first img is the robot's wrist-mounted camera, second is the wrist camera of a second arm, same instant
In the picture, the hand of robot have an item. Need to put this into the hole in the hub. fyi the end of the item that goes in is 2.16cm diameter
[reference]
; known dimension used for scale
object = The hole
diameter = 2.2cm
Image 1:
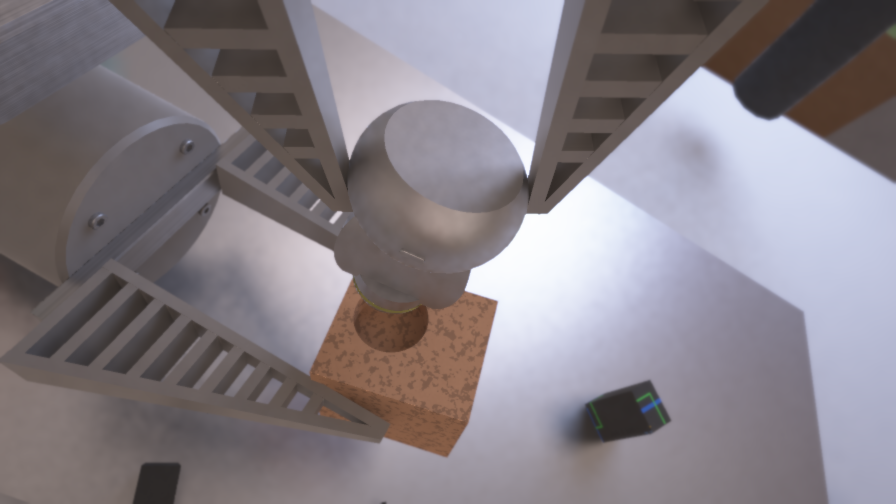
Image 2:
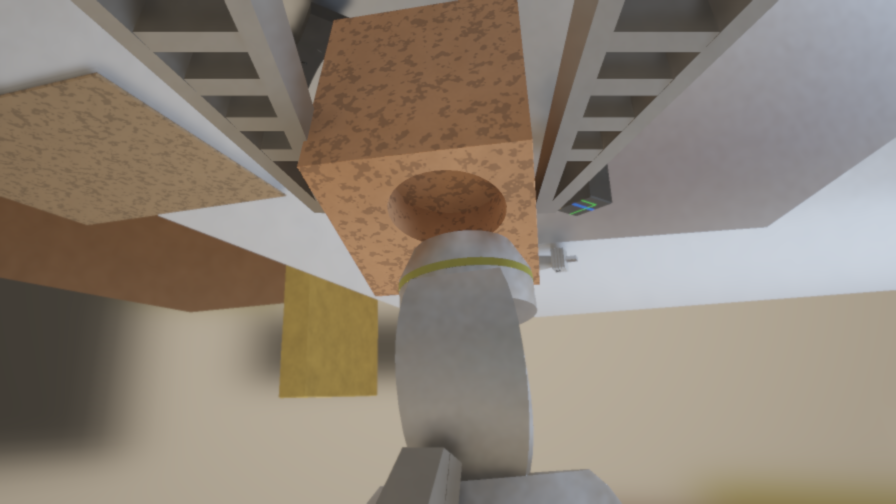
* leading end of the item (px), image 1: (387, 286)
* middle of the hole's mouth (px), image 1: (391, 317)
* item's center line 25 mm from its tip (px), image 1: (413, 236)
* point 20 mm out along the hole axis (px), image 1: (394, 283)
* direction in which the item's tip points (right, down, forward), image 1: [-0.34, 0.53, 0.78]
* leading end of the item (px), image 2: (462, 252)
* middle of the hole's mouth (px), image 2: (447, 211)
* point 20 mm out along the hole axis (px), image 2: (444, 307)
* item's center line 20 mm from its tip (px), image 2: (474, 373)
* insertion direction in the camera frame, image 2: [0.02, -0.83, 0.56]
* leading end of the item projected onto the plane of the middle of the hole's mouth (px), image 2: (462, 200)
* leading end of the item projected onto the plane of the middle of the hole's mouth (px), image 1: (386, 305)

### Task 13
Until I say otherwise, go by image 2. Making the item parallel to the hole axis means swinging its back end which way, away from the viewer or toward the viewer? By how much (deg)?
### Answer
11° toward

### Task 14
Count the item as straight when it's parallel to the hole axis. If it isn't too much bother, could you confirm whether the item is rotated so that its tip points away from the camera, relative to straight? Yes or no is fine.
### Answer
No

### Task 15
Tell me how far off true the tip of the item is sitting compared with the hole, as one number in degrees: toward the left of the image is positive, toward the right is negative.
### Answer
5°

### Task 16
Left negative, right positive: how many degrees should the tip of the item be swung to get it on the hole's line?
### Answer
5°

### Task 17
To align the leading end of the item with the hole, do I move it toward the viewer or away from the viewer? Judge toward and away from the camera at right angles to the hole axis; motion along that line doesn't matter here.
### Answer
away

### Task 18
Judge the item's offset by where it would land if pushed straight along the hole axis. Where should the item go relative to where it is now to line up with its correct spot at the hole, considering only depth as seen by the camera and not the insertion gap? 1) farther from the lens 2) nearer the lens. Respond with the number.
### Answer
1

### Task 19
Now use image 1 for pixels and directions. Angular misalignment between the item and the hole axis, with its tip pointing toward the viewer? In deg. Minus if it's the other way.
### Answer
0
